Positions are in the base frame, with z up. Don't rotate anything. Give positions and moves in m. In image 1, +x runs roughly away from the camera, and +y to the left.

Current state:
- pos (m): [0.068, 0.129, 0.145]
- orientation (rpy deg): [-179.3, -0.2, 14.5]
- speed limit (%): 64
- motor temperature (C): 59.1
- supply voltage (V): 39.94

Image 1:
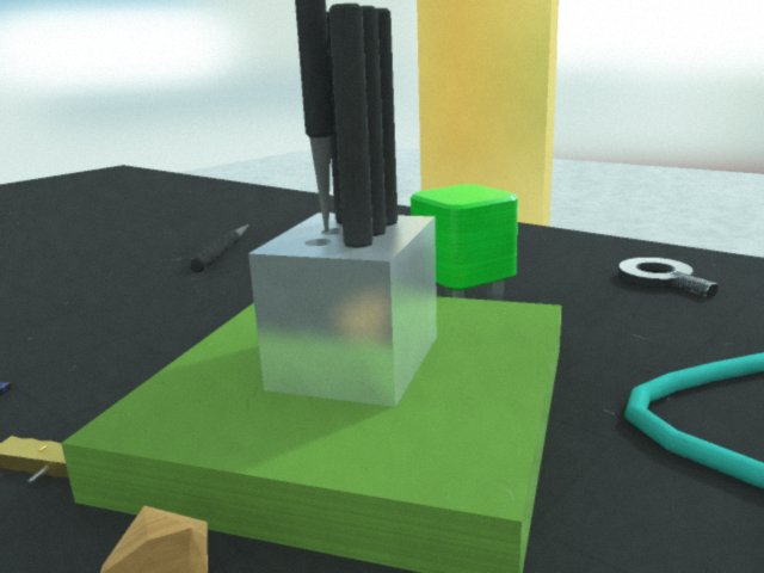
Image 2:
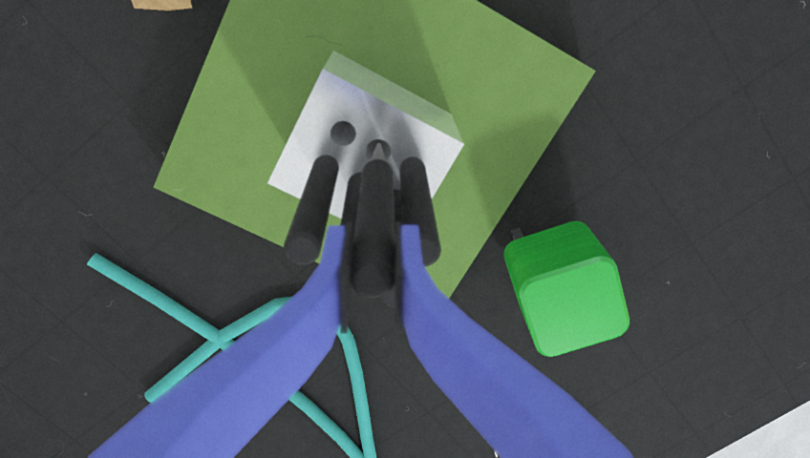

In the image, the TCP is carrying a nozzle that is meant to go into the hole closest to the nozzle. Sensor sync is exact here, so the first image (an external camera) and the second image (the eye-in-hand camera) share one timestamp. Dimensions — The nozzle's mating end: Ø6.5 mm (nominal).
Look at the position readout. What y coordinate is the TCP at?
0.129 m
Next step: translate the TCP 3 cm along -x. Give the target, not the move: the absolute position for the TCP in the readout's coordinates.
[0.038, 0.129, 0.145]
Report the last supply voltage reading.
39.94 V
